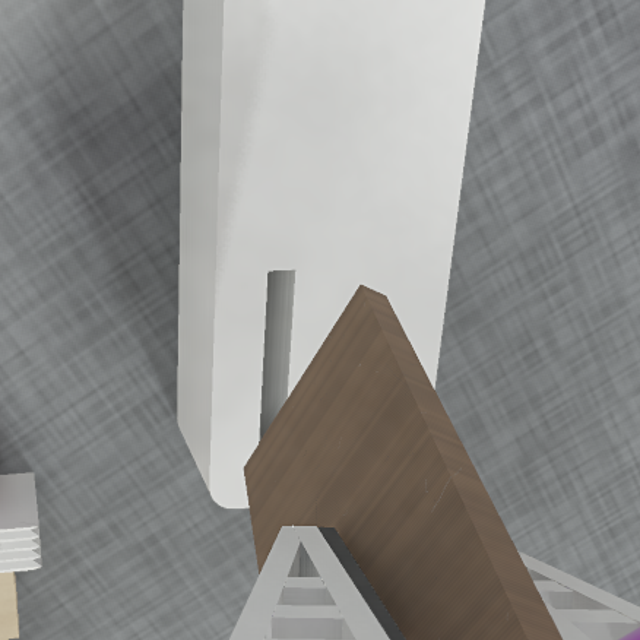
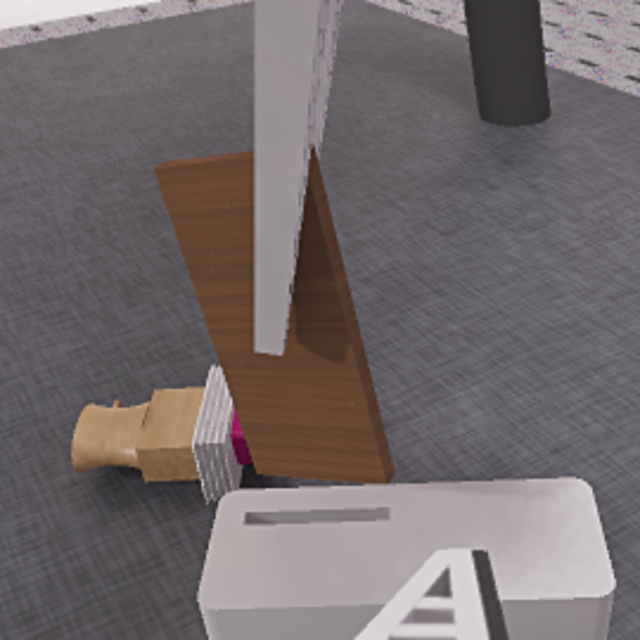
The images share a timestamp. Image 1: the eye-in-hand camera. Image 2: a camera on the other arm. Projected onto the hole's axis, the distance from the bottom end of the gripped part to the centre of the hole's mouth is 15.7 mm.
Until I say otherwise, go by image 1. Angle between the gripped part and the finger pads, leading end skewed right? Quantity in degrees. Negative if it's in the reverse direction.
0
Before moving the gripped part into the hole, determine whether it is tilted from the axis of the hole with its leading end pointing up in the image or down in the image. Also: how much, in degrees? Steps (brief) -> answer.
Leading end at [310, 386]
30 mm back along its center line: [341, 492]
If it were straight, that would be at [377, 462]
The difference has a component of 30.7 px down in the image
At about 6.42 px/mm, that's 30.7 / 6.42 = 4.8 mm
Its rear end leans asin(4.8 / 30) = 9° that way, so its leading end points up in the image
So: Up, 9°
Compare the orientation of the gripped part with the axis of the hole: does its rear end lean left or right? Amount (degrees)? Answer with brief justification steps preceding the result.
Leading end at [310, 386]
30 mm back along its center line: [341, 492]
If it were straight, that would be at [377, 462]
The difference has a component of 31.0 px left
At about 6.85 px/mm, that's 31.0 / 6.85 = 4.5 mm
Its rear end leans asin(4.5 / 30) = 9° that way, so its leading end points right
So: Left, 9°
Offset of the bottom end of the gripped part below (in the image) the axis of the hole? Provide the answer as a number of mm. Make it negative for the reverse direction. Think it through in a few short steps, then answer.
Leading end at [310, 386], hole at [275, 374]
Gap along the axis ≈ 15.7 mm
Pushed straight in, it lands at [283, 355]
Its miss has a component of 18.6 px up in the image
Scale that way ≈ 5.12 px/mm
Offset = 18.6 / 5.12 = 3.6 mm
So: -3.6
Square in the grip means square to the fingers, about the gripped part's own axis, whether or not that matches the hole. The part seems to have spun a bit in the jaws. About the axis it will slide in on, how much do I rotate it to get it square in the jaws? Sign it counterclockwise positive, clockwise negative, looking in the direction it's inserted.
24°
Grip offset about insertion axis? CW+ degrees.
+24°
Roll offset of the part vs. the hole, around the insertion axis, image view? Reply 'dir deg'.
cw 24
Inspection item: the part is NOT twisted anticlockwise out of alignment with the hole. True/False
True
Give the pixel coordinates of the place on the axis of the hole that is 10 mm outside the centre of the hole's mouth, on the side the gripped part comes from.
[291, 394]
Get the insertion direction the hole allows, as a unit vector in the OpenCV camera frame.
[-0.13, -0.39, 0.91]
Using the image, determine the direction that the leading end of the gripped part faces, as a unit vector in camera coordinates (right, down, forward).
[0.02, -0.53, 0.85]
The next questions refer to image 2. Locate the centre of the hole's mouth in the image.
[317, 516]
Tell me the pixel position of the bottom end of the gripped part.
[324, 474]
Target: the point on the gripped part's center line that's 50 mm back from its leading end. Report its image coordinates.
[270, 292]
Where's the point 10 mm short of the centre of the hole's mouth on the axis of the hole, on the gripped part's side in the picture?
[313, 488]
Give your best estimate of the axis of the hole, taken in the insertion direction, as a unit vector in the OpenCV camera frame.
[0.04, 0.77, 0.63]
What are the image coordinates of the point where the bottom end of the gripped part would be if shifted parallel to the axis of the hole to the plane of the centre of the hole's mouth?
[330, 519]
